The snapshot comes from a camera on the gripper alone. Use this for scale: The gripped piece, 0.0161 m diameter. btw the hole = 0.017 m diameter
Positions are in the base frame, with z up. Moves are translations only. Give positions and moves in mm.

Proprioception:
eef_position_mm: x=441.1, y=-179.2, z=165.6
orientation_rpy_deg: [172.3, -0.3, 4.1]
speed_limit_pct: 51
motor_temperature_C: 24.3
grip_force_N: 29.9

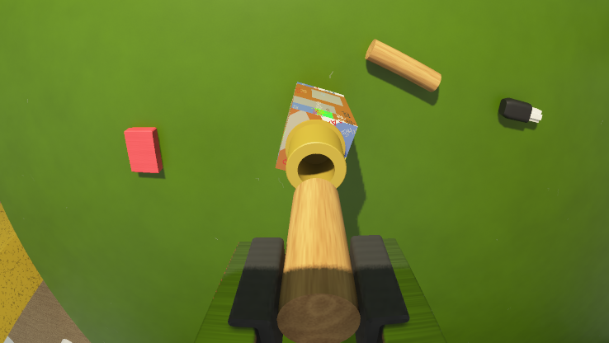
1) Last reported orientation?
[172.3, -0.3, 4.1]
